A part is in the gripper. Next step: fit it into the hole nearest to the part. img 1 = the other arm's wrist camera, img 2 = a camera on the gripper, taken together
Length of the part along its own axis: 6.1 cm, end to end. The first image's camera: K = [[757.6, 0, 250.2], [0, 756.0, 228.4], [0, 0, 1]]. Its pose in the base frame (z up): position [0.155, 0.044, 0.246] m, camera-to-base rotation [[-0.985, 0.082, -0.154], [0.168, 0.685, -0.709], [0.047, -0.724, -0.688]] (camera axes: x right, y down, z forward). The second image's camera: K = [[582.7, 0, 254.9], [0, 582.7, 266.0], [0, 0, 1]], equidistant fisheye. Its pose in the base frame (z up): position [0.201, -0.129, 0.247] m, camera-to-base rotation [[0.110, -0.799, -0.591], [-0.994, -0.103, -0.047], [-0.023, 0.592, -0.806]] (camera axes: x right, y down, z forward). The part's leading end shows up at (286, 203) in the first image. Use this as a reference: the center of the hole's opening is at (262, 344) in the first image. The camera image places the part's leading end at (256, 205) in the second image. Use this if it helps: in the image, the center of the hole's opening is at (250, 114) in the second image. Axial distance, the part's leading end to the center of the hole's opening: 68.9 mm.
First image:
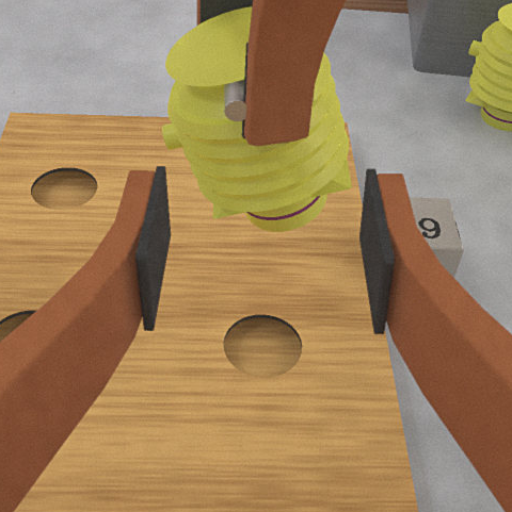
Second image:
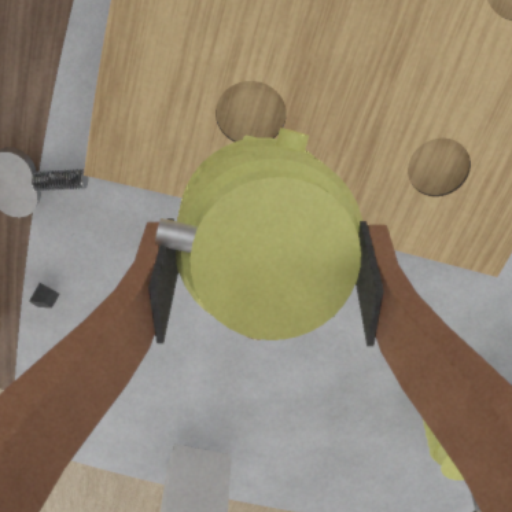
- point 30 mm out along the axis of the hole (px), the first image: (267, 293)
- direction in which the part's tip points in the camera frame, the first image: [0.27, 0.70, 0.65]
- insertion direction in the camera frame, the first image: [-0.05, 0.72, 0.69]
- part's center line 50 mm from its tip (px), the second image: (271, 248)
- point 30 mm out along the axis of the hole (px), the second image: (248, 142)
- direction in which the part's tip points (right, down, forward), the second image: [-0.08, -0.32, 0.94]
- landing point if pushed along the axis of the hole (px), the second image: (259, 125)
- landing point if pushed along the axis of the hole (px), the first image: (272, 334)

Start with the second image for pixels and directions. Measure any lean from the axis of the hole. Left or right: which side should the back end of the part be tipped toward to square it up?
Left

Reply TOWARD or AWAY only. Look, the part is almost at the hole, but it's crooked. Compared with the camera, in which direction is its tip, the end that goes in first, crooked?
AWAY

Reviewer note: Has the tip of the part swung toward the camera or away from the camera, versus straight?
The tip has swung 18° away from the camera.

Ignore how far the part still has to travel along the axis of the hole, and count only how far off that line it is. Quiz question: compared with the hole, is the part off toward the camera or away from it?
Away from it

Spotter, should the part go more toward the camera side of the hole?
Yes

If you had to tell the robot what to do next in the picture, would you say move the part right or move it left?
I'd say move it left.

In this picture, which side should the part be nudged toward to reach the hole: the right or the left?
It should be nudged toward the left.

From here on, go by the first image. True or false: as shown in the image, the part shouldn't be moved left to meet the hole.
False

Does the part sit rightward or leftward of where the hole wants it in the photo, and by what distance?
Rightward, 3.5 mm
